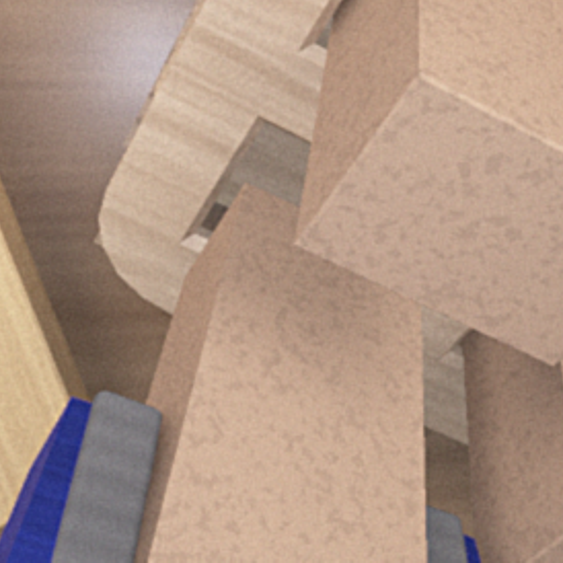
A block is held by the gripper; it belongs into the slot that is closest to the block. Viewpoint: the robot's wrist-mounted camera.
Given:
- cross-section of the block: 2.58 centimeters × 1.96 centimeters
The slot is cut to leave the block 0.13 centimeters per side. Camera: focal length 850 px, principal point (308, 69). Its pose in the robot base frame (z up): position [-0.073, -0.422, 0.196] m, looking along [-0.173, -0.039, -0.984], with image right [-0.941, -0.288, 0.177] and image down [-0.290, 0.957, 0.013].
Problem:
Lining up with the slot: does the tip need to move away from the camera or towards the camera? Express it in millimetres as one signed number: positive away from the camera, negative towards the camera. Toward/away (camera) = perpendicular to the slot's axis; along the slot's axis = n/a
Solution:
-5.6

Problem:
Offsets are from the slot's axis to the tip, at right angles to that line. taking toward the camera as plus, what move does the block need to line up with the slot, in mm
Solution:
+5.6 mm

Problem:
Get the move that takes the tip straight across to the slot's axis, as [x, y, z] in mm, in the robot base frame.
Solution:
[-0.7, -4.9, 3.4]

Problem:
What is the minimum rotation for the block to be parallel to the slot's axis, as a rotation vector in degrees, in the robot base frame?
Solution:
[0, 0, 0]

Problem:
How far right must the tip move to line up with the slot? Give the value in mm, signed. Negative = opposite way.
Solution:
2.1

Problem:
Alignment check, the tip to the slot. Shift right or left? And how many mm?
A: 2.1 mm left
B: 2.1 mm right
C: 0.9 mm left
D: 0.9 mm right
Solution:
B

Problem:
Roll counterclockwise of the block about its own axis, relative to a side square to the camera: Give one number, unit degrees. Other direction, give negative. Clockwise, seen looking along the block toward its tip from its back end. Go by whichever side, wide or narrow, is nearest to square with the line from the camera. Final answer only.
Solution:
-21.4

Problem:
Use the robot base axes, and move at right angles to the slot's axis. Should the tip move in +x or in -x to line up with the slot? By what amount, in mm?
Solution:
-x, 0.7 mm
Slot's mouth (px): (321, 232)
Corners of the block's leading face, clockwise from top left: (246, 180), (420, 263), (347, 348), (185, 275)
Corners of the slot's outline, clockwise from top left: (263, 128), (457, 223), (371, 323), (192, 241)
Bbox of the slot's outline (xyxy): [192, 128, 457, 323]
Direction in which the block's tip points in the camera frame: [0.10, -0.51, 0.85]
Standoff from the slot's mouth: 1.7 mm
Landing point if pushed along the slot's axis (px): (301, 260)
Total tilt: 0.4°
